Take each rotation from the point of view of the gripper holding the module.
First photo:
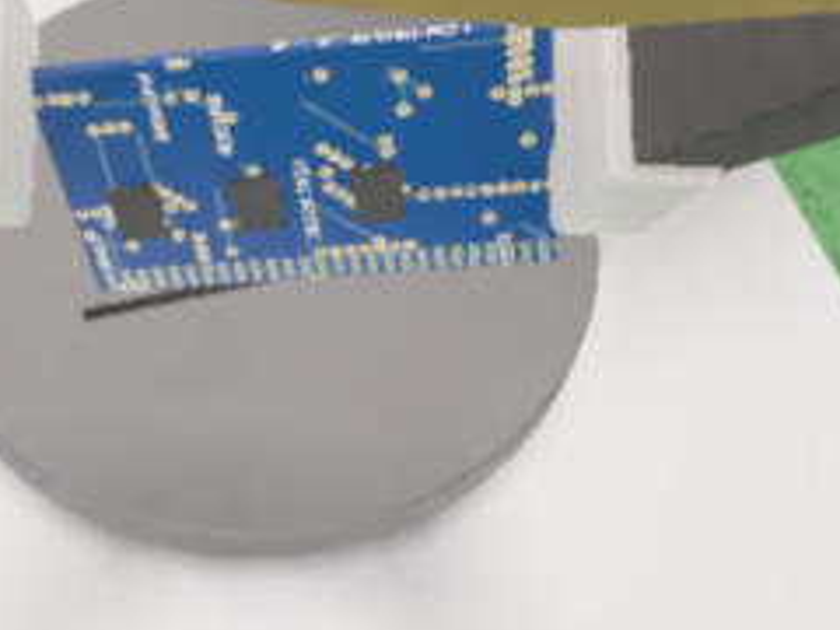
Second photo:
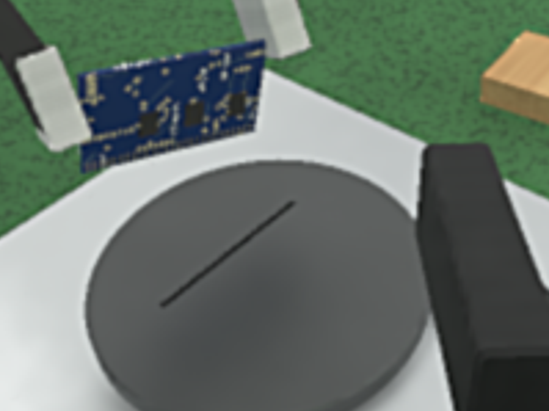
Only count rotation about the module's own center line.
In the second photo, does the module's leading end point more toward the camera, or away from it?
away
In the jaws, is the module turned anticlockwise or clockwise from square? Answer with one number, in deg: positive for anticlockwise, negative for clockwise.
-3.2
